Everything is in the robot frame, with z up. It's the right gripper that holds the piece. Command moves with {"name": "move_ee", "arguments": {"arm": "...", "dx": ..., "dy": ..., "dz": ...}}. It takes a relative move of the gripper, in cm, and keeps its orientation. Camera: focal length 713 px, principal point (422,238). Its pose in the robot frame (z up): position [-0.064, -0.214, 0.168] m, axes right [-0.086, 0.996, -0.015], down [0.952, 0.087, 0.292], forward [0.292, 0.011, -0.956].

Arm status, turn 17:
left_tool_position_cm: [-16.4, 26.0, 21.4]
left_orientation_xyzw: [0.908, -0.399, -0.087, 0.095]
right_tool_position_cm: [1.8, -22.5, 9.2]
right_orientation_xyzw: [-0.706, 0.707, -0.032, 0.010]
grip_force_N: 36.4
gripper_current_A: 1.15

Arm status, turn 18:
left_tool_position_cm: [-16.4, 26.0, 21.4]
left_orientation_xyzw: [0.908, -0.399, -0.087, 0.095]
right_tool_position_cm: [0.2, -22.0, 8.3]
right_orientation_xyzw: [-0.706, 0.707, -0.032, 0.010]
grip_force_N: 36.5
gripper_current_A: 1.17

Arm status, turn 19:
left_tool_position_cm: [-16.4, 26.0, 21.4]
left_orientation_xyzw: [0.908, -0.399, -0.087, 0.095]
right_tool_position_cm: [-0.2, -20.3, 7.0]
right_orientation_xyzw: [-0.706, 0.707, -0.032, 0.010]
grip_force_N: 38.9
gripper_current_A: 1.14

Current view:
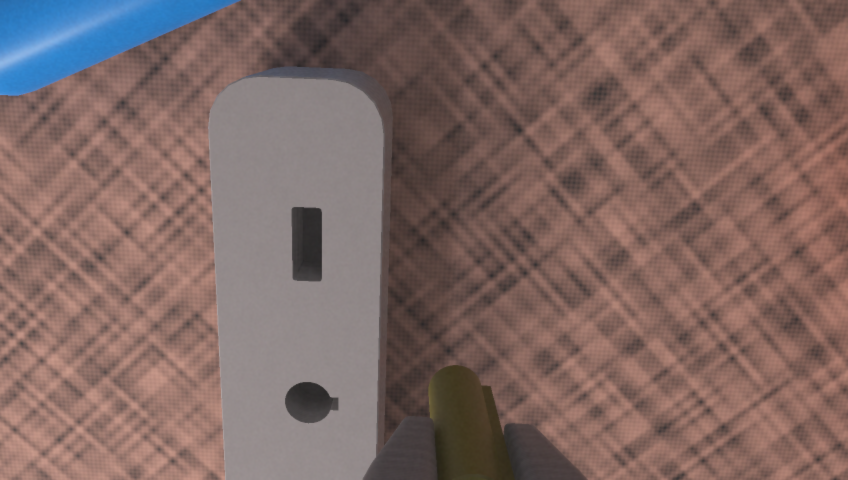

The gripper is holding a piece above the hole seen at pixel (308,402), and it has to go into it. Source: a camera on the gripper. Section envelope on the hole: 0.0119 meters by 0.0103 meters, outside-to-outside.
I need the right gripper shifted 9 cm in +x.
{"name": "move_ee", "arguments": {"arm": "right", "dx": 9.0, "dy": 0.0, "dz": 0.0}}
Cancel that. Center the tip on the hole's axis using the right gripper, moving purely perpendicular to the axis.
{"name": "move_ee", "arguments": {"arm": "right", "dx": 2.0, "dy": -3.0, "dz": 0.0}}
